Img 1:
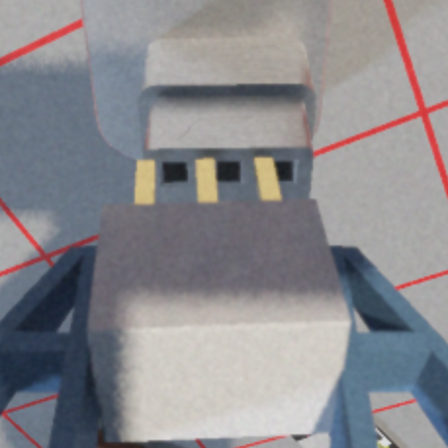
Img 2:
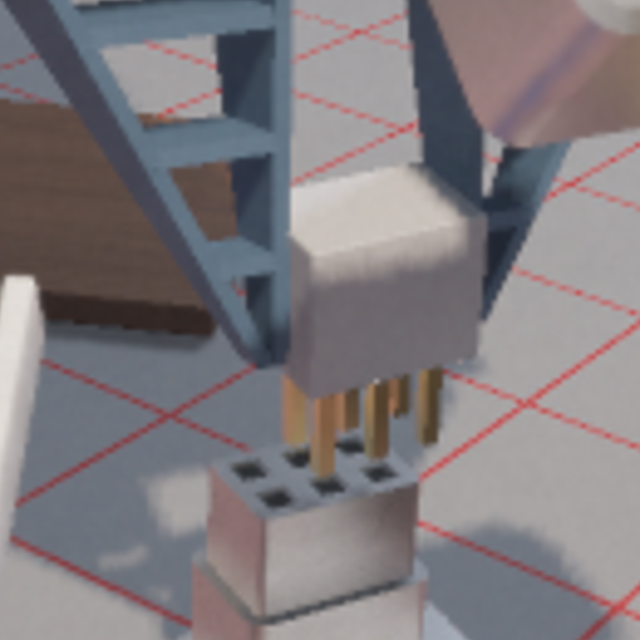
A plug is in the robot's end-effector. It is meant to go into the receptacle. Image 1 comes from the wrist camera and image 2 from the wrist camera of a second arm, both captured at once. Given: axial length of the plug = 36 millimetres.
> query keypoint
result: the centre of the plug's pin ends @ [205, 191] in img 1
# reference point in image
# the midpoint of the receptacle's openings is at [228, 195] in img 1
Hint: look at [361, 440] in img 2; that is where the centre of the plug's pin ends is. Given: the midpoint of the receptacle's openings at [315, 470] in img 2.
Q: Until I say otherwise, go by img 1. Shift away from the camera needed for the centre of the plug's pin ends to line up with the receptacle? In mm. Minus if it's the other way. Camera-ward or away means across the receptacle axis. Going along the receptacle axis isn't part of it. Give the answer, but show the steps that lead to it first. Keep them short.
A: Img 1: tip at [205, 191], receptacle at [228, 195]
Img 2: tip at [361, 440], receptacle at [315, 470]
Let g be the gap along the axis, d the offset away from img 1's camera, and s the offset to the right in img 1
s ≈ -3.4 mm
In img 1 it looks -0.7 mm out along the axis: 0.59 g + 0.81 d + 0.02 s = -0.7
In img 2 it looks 4.4 mm out along the axis: 0.85 g + 0.45 d - 0.26 s = 4.4
Solving: g = 7.4 mm, d = -6.2 mm
So: 6.2
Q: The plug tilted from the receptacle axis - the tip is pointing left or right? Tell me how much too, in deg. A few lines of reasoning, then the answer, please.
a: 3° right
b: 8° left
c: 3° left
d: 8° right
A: Tip at [205, 191]
30 mm back along its center line: [216, 343]
If it were straight, that would be at [202, 350]
The difference has a component of 13.8 px right
At about 9.19 px/mm, that's 13.8 / 9.19 = 1.5 mm
Its back end leans asin(1.5 / 30) = 3° that way, so its tip points left
So: c
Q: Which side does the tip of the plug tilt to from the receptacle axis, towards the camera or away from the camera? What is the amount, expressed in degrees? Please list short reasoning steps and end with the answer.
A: Tip at [205, 191]
30 mm back along its center line: [216, 343]
If it were straight, that would be at [202, 350]
The difference has a component of 7.0 px towards the camera
At about 6.17 px/mm, that's 7.0 / 6.17 = 1.1 mm
Its back end leans asin(1.1 / 30) = 2° that way, so its tip points away from the camera
So: away, 2°
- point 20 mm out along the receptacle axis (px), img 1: [230, 283]
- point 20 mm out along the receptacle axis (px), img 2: [322, 344]
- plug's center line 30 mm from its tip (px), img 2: [368, 248]
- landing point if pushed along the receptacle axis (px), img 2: [358, 486]
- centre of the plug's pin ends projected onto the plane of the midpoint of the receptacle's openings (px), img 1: [205, 162]
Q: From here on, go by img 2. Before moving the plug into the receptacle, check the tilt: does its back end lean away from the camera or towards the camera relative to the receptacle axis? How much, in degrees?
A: towards, 3°
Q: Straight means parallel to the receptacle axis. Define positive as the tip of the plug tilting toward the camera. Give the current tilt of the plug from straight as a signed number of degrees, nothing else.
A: -3
